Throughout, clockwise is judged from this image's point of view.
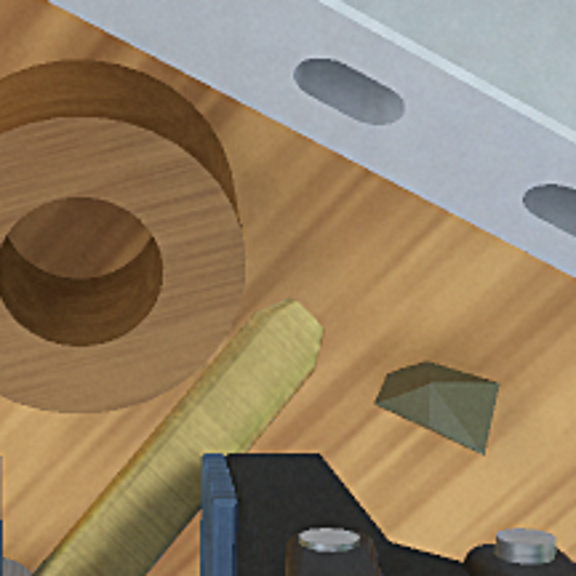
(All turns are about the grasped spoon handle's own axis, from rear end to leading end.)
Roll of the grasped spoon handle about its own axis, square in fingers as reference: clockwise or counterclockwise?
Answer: clockwise
